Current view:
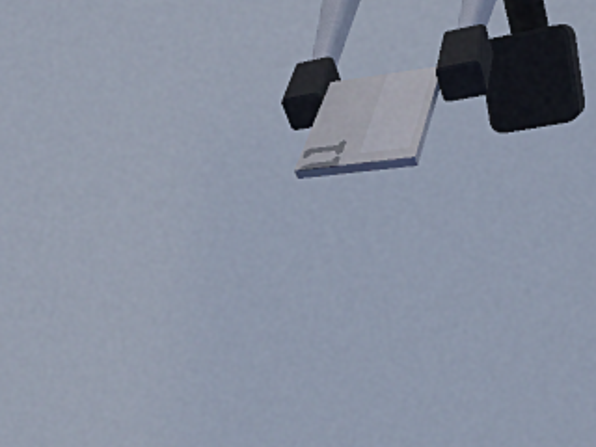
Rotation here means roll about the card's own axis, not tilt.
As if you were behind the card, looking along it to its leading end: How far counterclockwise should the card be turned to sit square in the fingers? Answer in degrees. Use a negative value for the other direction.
-2
